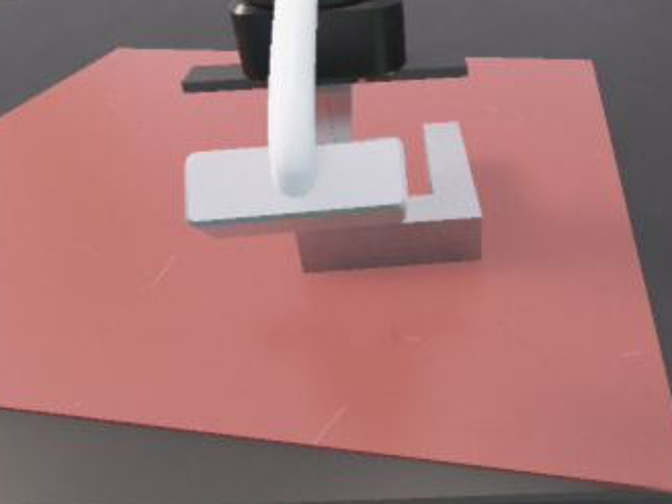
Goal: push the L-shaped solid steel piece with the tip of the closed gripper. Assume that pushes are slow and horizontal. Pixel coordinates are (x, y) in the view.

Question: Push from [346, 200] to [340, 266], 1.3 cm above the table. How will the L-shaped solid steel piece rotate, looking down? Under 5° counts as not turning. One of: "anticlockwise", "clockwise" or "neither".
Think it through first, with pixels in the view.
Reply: In the view, it goes mostly down.
The center of mass is at [419, 203].
The push's line passes left of the center of mass.
Pushing down, left of the center of mass, turns it counterclockwise.
Answer: anticlockwise
